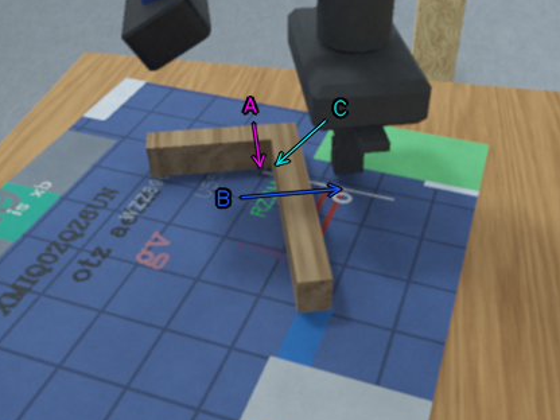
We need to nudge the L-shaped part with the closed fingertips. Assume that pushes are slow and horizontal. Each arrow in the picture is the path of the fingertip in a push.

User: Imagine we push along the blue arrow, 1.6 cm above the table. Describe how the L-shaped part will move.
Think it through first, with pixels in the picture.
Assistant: The push goes from (241, 197) to (339, 189).
In the picture, it goes mostly right.
The center of mass is at (264, 184). Projected to the push's height, it's at (263, 177).
The push's line passes below the center of mass.
Pushing right, below the center of mass, turns it counterclockwise.
Answer: It slides, and turns counterclockwise by about 15° (seen from above).
